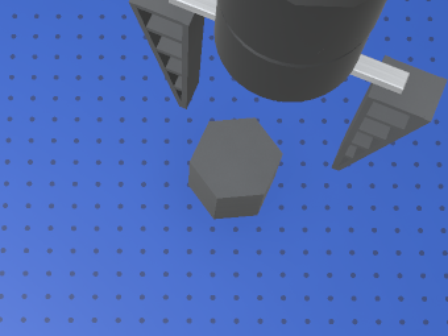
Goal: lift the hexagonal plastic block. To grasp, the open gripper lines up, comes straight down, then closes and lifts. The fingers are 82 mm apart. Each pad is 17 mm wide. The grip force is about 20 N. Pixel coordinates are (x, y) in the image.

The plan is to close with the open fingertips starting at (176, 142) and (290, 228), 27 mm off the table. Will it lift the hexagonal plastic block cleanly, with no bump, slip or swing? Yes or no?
Yes
